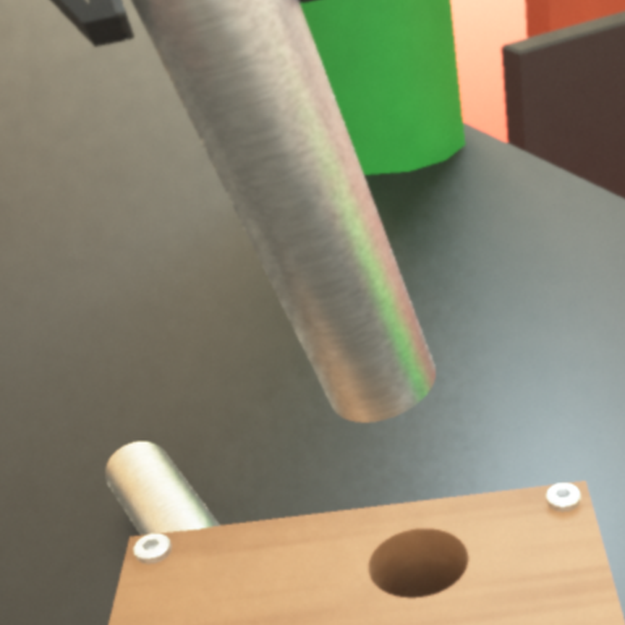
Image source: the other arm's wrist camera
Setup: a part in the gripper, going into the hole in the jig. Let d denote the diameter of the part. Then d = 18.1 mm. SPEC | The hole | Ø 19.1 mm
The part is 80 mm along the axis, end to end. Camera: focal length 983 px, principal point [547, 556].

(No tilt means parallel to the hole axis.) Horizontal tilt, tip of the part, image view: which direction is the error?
Right
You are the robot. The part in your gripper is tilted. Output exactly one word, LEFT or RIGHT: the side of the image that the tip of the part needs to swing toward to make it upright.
LEFT
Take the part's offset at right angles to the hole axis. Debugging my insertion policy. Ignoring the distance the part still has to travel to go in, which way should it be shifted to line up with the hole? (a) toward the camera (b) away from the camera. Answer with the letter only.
a
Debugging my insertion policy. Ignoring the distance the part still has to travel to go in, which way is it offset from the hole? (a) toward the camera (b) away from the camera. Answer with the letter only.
b
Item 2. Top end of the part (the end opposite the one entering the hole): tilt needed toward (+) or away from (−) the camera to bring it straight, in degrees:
-4°
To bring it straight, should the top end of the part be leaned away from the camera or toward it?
Lean it 4 degrees away from the camera.
